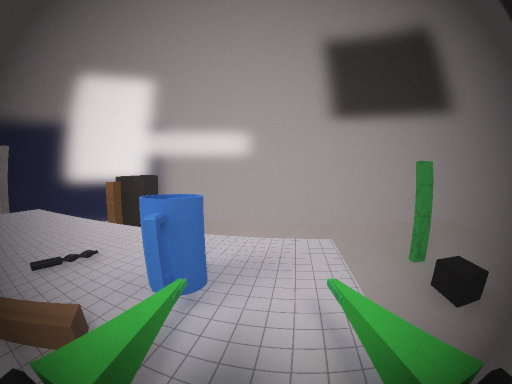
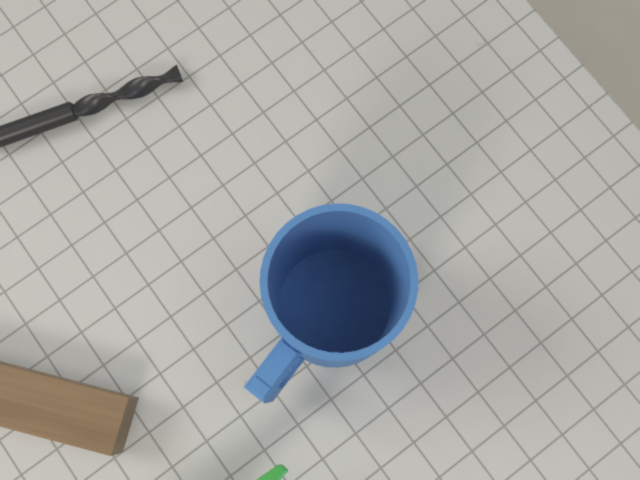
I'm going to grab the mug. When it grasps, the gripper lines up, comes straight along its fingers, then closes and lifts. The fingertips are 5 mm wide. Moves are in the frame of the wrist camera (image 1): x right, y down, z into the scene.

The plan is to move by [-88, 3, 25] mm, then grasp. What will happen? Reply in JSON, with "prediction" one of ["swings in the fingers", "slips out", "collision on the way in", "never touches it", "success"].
{"prediction": "success"}

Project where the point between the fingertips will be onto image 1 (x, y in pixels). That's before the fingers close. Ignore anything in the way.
[155, 269]
